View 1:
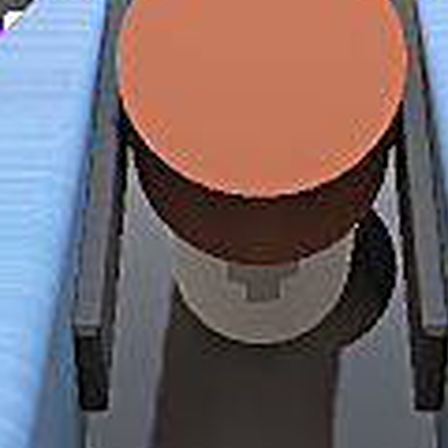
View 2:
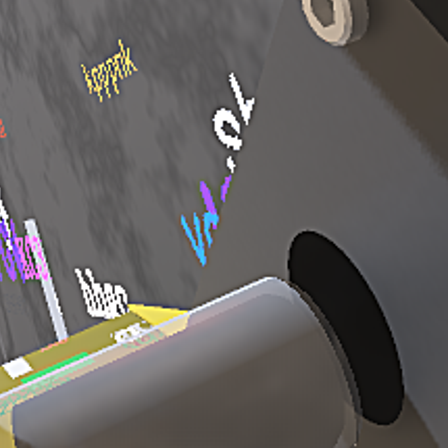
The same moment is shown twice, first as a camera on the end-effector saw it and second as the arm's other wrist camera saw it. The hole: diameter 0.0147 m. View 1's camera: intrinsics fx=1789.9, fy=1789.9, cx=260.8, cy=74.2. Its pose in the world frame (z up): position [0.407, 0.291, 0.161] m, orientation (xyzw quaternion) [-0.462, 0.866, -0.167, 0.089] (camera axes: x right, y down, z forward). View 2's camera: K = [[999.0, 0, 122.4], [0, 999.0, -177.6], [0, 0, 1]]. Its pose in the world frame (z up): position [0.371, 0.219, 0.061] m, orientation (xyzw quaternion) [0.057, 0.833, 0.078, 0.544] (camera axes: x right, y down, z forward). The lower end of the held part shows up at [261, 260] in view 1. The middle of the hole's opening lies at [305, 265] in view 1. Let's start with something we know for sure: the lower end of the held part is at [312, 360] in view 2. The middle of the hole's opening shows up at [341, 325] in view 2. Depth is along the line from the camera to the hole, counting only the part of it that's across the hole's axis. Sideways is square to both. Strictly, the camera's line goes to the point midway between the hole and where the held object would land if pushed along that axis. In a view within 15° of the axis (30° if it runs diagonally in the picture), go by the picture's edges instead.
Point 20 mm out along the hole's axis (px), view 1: [311, 187]
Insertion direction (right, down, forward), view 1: [0.00, 0.37, 0.93]
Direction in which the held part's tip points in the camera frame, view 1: [0.00, 0.37, 0.93]
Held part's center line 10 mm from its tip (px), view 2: [203, 414]
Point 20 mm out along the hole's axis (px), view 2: [112, 434]
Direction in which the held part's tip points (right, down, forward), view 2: [0.90, -0.19, 0.40]
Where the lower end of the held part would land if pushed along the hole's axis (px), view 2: [333, 350]
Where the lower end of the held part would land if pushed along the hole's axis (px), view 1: [261, 267]
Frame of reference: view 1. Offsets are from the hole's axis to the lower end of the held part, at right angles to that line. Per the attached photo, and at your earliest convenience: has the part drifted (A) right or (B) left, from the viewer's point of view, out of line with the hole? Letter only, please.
B
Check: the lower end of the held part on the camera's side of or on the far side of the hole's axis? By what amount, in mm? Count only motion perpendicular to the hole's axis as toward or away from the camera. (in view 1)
0 mm
